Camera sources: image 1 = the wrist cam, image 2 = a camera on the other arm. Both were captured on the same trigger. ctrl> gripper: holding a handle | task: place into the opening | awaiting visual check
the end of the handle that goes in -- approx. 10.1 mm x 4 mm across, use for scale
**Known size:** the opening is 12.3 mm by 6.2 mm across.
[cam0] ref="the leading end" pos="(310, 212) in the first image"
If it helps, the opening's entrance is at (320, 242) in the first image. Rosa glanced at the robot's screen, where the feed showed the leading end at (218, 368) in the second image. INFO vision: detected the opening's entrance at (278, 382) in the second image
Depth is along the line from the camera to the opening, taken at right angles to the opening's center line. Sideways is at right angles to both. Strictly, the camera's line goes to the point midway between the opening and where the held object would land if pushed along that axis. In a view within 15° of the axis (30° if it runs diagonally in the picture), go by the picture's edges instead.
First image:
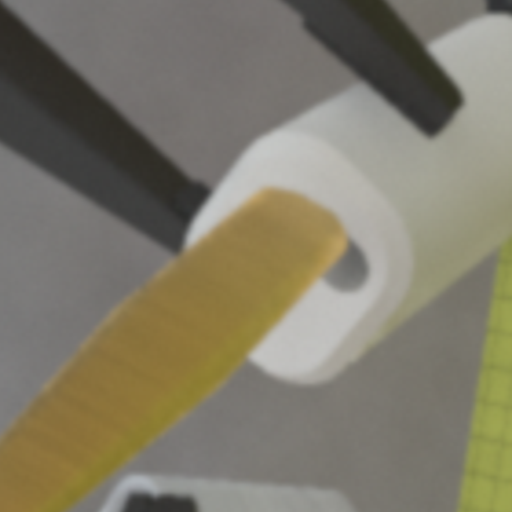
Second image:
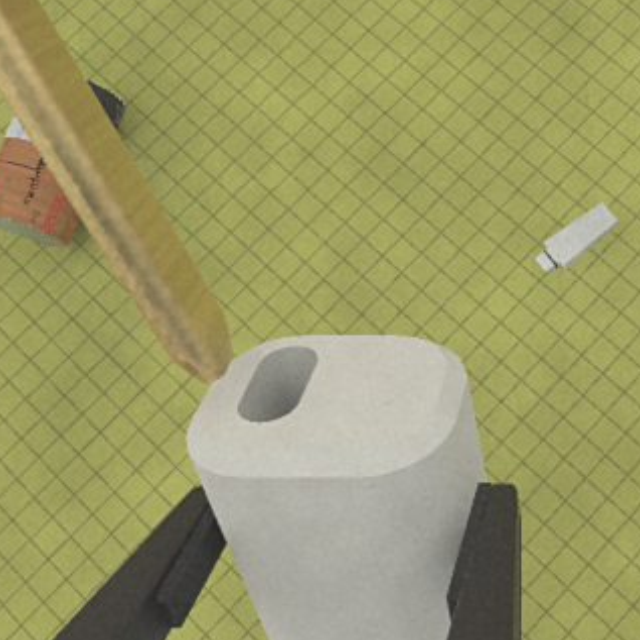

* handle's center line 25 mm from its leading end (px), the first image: (231, 287)
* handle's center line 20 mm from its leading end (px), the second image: (109, 191)
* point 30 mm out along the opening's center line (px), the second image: (191, 122)
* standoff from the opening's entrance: 3.5 mm
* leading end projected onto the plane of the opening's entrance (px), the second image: (228, 394)
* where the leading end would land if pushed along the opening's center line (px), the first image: (329, 200)
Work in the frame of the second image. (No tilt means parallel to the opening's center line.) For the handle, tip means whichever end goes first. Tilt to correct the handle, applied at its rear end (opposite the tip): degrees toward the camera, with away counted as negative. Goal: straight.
16°
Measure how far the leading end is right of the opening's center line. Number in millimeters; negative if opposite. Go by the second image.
-5.0
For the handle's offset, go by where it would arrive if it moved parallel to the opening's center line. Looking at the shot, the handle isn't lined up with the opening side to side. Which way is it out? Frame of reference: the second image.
Left
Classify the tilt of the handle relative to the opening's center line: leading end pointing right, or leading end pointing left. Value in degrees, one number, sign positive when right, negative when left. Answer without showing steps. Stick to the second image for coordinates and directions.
+10
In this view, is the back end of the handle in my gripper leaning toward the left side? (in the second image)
Yes
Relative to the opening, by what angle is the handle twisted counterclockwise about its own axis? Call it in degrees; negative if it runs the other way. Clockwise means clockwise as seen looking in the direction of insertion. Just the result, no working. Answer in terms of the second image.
+12
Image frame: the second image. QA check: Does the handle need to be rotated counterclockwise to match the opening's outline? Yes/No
No
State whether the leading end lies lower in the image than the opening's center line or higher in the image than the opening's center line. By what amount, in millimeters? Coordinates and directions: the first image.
3.0 mm higher
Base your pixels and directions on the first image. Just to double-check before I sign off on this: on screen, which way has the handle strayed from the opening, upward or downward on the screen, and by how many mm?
Upward, 3.0 mm
